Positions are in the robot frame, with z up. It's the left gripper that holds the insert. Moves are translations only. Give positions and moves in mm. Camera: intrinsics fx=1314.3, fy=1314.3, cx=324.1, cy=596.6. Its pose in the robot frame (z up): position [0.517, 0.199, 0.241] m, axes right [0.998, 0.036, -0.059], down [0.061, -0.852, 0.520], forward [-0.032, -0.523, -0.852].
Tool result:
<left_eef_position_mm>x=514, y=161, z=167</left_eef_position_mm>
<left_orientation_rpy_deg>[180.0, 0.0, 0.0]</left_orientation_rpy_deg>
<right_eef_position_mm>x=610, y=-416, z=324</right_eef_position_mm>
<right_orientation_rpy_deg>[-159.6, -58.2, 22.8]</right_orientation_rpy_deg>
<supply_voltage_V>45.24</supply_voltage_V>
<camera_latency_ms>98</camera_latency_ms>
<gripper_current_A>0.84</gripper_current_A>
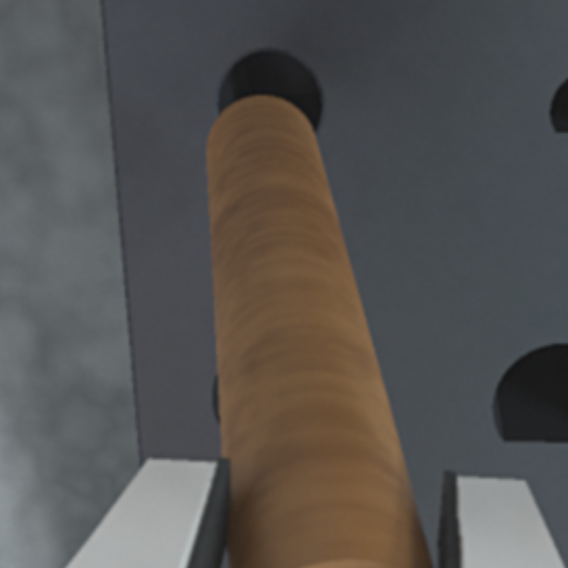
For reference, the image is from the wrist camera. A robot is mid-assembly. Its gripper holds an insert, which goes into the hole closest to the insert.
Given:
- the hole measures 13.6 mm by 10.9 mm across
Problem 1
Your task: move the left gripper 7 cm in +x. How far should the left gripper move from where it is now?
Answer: x=70, y=0, z=0

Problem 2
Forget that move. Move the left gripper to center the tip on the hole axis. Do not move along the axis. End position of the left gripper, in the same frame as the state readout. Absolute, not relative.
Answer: x=512, y=161, z=167

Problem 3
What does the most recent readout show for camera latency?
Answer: 98 ms
